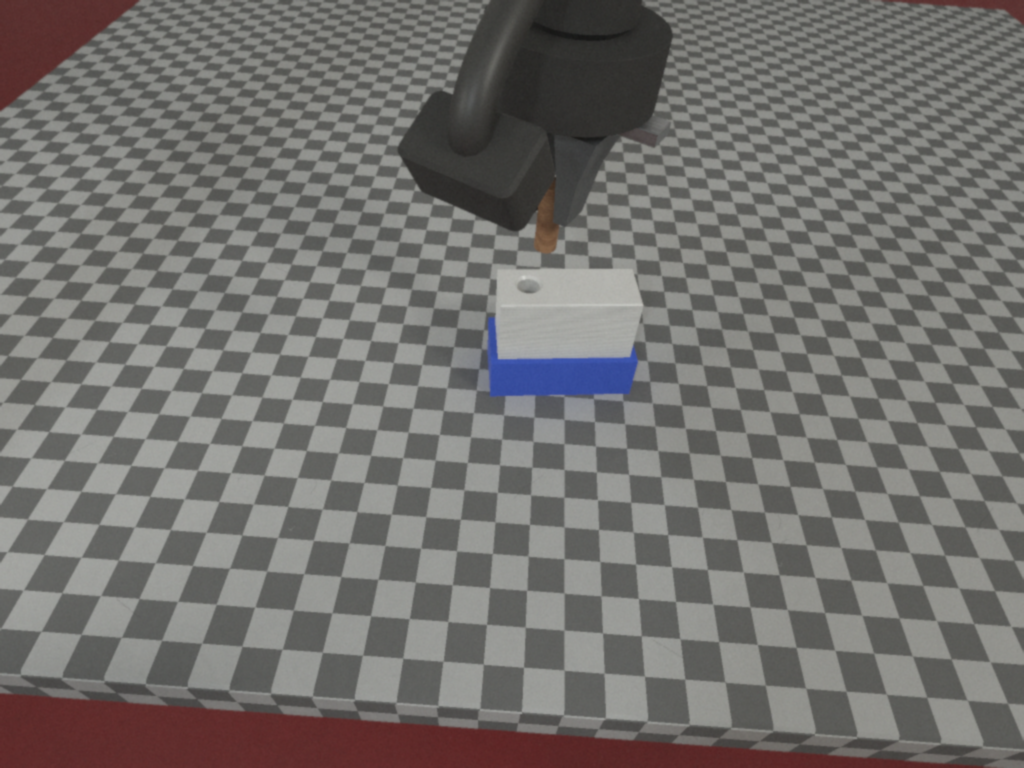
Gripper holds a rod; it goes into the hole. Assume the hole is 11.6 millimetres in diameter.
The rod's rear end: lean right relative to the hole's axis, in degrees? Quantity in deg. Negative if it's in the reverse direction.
1
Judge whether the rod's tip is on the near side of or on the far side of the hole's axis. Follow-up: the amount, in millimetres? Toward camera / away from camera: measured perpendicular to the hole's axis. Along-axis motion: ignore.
9 mm to the far side
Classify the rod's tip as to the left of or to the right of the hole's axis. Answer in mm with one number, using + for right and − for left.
6
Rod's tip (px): (545, 246)
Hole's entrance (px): (528, 284)
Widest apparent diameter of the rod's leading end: 23 px
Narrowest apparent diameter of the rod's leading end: 14 px
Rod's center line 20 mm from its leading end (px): (549, 211)
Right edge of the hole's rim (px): (540, 285)
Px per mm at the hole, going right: 2.0
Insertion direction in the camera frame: [-0.05, 0.66, 0.75]
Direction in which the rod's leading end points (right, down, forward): [-0.06, 0.64, 0.77]
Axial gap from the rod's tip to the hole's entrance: 17 mm
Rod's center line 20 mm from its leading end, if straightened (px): (548, 210)
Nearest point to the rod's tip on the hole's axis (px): (531, 256)
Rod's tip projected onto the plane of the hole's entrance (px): (542, 274)
